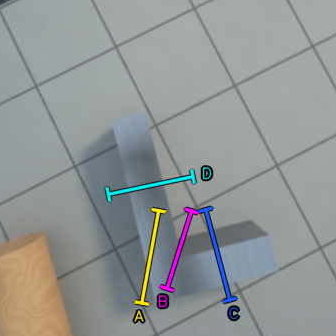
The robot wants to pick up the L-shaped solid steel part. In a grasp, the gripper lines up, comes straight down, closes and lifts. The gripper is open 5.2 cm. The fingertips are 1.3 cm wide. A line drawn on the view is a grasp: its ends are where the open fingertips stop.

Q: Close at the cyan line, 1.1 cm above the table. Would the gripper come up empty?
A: No.
